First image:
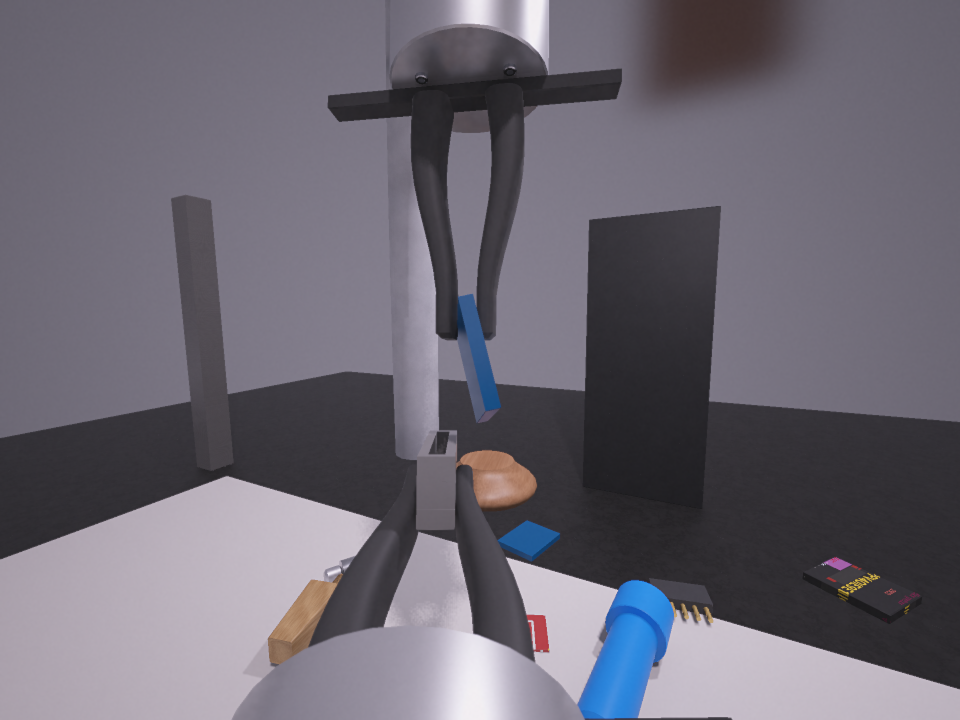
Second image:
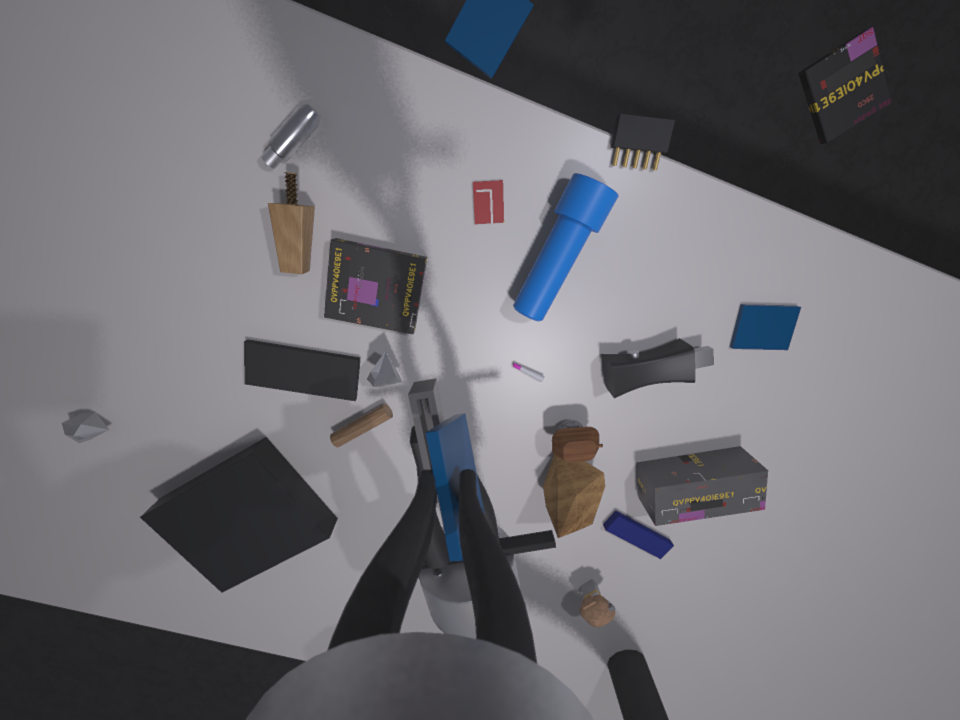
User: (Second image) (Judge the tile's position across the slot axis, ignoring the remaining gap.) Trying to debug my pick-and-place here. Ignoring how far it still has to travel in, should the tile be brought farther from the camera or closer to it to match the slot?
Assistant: Closer
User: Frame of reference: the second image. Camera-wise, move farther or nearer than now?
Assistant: Nearer
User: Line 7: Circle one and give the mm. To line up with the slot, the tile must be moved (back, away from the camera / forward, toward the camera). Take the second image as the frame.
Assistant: Forward, toward the camera, 3.1 mm
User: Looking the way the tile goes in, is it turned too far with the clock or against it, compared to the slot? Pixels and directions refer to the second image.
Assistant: Against it
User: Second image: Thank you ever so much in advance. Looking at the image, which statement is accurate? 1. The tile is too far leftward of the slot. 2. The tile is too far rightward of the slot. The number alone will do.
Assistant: 2
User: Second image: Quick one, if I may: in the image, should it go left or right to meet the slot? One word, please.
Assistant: left
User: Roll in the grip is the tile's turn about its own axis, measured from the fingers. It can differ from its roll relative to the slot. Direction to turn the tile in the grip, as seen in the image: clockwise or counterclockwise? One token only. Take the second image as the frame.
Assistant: clockwise
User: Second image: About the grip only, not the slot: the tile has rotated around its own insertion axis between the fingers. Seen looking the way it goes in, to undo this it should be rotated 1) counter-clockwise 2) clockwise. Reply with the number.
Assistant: 2
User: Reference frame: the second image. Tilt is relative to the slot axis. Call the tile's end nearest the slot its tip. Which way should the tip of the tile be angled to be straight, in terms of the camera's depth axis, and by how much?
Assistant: Toward the camera, 7.5°
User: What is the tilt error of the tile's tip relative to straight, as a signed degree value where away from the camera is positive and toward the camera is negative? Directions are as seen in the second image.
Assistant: +7.5°
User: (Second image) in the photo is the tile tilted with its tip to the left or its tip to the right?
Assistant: right
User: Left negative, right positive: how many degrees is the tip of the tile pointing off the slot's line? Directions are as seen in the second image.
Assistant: 15.9°
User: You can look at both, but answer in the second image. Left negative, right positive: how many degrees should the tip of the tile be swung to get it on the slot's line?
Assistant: -15.9°
